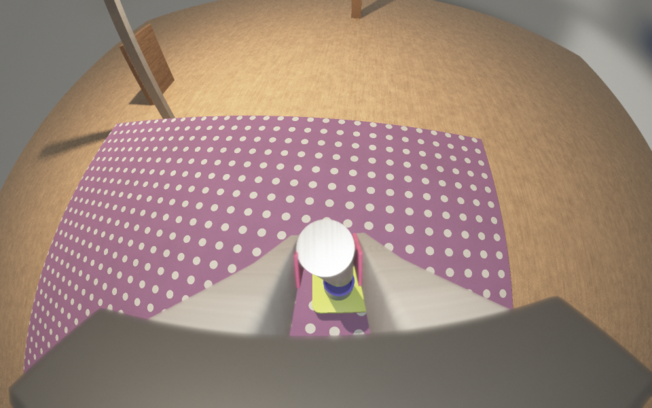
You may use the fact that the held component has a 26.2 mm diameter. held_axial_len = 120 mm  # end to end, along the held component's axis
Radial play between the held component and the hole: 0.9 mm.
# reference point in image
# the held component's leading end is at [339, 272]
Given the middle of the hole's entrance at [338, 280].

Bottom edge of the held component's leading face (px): [339, 286]
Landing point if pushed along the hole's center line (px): [338, 282]
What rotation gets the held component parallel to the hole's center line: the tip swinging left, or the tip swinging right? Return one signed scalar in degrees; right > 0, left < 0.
-4
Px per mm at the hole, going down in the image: 0.9
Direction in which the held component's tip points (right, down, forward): [0.10, 0.35, 0.93]
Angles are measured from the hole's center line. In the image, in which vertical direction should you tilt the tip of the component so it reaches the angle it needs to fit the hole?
Down
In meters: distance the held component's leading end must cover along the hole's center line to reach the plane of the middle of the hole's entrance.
Unclear when looking along the axis: about 0.0230 to 0.0520 m. A look from the side would help.
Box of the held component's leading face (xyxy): [324, 258, 353, 286]
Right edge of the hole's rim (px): [352, 280]
